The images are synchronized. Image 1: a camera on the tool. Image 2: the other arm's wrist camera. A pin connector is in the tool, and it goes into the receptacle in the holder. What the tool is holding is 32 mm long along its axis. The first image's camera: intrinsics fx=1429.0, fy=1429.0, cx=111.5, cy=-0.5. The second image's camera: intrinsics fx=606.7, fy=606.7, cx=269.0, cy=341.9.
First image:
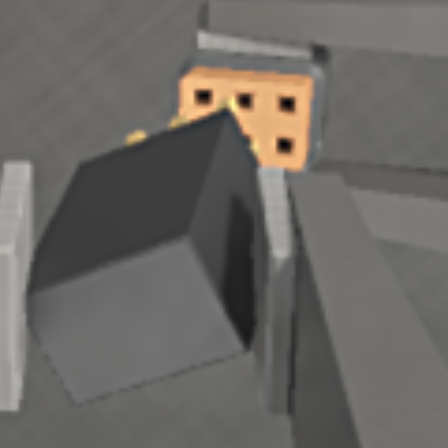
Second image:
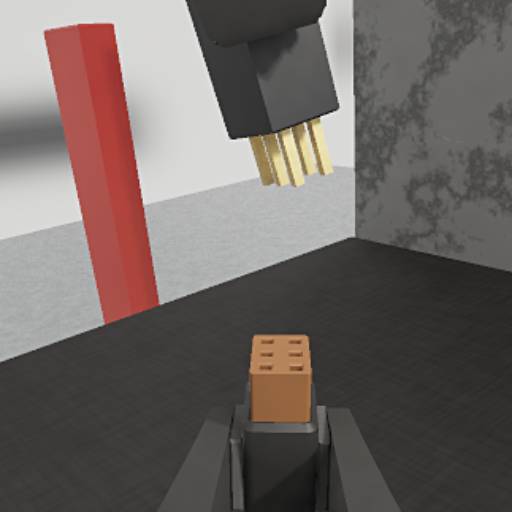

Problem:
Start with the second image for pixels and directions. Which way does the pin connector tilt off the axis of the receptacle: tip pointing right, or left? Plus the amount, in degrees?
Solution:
right, 17.1°
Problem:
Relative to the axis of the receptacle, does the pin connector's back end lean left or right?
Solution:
left
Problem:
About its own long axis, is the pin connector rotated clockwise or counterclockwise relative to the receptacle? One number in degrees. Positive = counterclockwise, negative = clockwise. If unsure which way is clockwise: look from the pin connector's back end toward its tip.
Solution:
28.0
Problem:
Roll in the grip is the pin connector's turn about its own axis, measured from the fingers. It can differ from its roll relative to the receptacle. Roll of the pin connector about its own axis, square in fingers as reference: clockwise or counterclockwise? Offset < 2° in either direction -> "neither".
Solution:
counterclockwise
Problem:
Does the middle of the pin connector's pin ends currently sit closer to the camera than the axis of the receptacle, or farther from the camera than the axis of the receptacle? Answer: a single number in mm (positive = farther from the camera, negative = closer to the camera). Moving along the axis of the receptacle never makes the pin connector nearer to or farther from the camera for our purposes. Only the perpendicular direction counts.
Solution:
2
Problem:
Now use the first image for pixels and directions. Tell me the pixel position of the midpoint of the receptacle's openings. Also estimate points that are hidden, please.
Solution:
(242, 122)
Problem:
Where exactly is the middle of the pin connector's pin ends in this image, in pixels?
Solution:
(194, 143)
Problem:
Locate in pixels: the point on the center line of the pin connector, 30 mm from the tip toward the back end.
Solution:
(134, 310)
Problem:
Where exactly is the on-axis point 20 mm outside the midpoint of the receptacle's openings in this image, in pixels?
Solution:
(224, 151)
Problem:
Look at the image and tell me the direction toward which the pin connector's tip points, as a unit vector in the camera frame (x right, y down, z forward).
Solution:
[0.22, -0.36, 0.91]
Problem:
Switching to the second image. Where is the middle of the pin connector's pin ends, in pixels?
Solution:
(296, 179)
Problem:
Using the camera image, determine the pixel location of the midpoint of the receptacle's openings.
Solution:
(280, 353)
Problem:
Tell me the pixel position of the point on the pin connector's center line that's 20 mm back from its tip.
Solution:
(258, 43)
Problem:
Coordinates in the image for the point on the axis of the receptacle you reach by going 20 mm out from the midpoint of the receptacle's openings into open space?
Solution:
(281, 241)
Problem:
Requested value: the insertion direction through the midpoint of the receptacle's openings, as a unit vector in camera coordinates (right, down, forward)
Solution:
[0.00, 0.90, 0.43]
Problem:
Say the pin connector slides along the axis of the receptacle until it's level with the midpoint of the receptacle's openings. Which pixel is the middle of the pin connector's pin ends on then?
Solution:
(293, 347)
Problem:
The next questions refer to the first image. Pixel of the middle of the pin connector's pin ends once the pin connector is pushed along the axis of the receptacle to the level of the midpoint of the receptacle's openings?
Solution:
(225, 102)
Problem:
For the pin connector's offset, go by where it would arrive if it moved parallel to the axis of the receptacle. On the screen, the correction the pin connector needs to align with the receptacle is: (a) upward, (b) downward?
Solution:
(b) downward
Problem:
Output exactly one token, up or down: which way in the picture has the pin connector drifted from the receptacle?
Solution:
up
